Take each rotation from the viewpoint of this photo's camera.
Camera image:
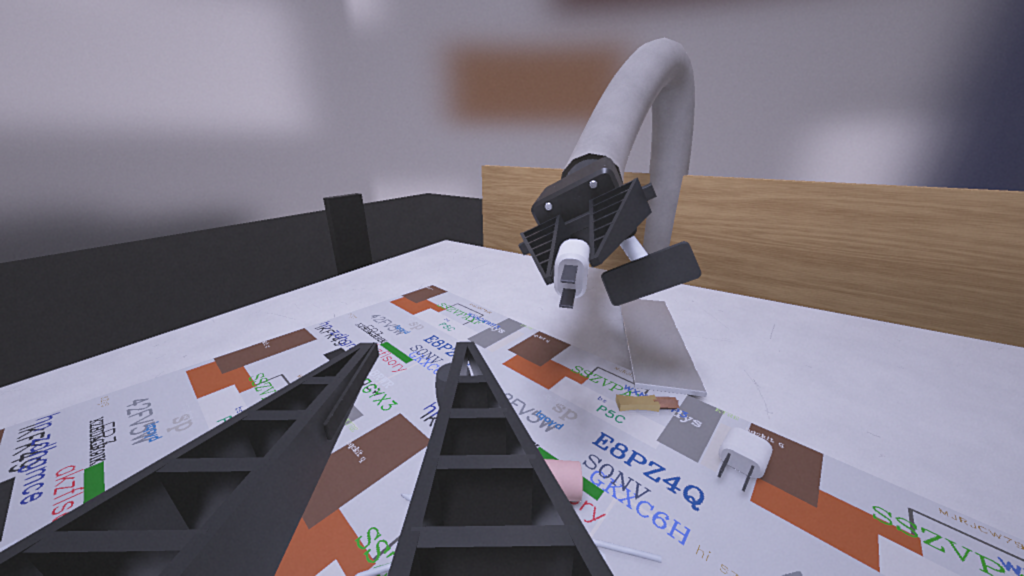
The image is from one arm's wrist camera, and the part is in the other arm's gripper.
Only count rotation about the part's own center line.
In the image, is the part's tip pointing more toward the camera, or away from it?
toward

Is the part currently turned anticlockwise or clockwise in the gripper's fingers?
clockwise

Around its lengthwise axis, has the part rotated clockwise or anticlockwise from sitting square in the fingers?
clockwise
